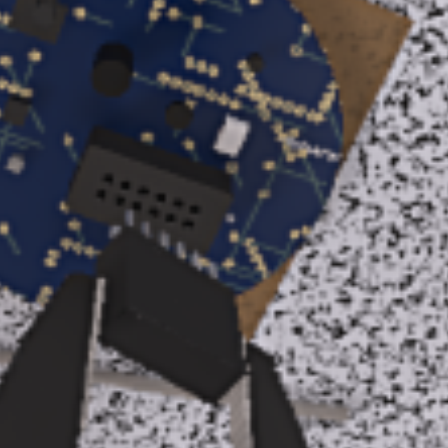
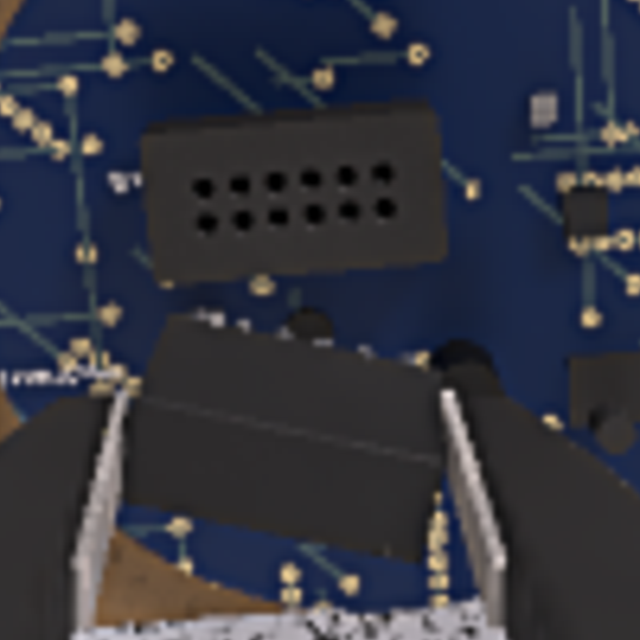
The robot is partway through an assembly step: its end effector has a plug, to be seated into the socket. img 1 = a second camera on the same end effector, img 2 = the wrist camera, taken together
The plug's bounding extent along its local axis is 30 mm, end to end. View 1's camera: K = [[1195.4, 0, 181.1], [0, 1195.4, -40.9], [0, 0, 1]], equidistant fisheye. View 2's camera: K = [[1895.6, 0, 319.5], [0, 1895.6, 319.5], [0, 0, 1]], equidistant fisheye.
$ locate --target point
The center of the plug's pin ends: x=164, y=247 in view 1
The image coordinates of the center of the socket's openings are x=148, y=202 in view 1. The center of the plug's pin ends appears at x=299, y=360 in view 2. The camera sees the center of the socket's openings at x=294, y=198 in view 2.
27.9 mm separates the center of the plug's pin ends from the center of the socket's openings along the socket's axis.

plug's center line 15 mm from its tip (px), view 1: x=168, y=300
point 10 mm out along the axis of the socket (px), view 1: x=146, y=230
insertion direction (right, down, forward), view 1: [0.01, -0.32, 0.95]
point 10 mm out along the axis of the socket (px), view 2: x=295, y=219
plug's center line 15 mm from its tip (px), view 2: x=290, y=416
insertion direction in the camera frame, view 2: [-0.03, -0.25, 0.97]
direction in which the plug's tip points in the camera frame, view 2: [0.04, -0.26, 0.96]
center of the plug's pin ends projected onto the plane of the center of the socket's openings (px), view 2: x=295, y=282
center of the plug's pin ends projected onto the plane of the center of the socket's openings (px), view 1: x=167, y=168
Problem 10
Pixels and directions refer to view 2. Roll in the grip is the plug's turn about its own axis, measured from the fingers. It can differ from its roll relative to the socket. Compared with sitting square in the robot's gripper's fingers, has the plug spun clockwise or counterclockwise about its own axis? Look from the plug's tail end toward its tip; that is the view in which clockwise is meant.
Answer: clockwise
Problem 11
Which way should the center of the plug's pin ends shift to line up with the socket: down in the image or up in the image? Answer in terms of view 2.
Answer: up
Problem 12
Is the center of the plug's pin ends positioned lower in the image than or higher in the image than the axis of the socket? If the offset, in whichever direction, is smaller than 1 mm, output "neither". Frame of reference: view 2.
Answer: lower
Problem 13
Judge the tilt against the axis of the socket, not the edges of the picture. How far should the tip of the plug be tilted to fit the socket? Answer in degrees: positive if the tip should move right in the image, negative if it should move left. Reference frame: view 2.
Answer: -4°
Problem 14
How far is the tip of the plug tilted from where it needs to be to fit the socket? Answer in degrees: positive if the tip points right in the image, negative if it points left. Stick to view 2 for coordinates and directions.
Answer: +4°
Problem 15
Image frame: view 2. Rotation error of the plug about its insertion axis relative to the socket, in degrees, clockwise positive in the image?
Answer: +17
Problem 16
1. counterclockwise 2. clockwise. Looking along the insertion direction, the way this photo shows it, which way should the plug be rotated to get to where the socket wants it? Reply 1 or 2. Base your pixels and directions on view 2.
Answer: 1
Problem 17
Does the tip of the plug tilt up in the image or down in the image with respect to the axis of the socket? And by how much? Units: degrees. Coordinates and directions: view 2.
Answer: 1° up
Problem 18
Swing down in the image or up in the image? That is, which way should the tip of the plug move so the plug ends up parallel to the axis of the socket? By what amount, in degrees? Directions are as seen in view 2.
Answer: 1° down
